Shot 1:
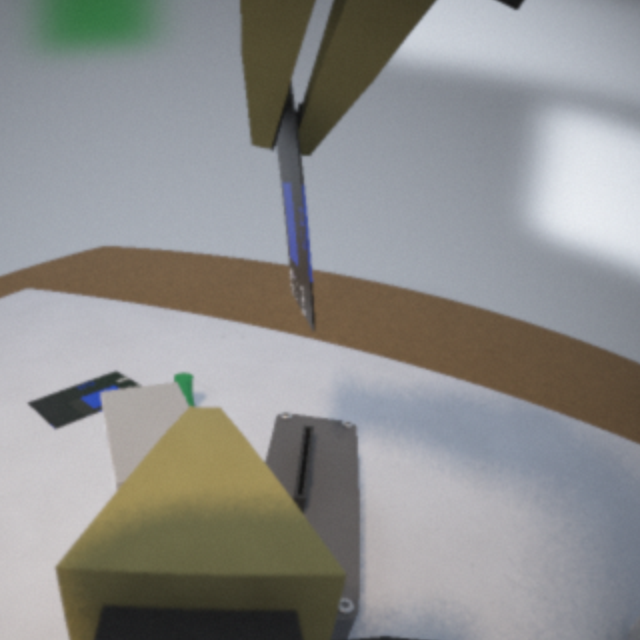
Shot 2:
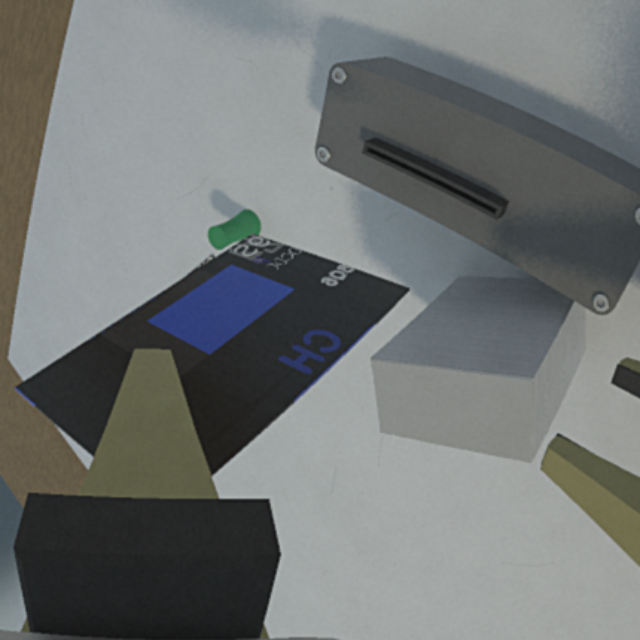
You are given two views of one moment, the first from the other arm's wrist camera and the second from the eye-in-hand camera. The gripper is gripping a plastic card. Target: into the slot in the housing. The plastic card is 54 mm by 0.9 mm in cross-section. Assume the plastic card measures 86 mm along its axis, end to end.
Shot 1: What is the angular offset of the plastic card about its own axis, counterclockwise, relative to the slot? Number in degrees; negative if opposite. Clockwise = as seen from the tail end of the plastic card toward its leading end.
+12
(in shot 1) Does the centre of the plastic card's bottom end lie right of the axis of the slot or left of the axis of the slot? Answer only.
left
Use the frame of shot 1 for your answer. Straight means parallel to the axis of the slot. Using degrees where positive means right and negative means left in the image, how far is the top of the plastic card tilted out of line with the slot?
-8°
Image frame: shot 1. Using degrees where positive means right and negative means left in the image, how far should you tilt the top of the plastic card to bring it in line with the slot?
8°
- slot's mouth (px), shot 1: [304, 457]
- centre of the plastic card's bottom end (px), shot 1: [302, 309]
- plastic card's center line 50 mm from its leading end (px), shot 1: [290, 181]
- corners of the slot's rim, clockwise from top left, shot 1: [306, 427], [310, 428], [302, 495], [297, 494]
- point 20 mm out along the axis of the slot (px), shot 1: [310, 420]
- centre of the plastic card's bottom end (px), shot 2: [325, 258]
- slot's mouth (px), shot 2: [429, 178]
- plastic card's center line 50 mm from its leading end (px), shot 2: [200, 353]
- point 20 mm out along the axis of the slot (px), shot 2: [406, 190]
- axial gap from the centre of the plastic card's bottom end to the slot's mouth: 69.4 mm
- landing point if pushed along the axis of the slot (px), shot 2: [425, 198]
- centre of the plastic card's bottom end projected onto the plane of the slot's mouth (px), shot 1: [287, 456]
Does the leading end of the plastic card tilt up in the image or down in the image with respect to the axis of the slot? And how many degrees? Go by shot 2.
up, 5 degrees
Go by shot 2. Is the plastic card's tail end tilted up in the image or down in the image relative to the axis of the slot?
down
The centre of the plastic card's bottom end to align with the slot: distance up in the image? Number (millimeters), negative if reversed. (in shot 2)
+5.9
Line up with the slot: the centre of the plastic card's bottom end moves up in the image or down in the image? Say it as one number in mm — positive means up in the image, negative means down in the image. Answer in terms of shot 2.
+5.9
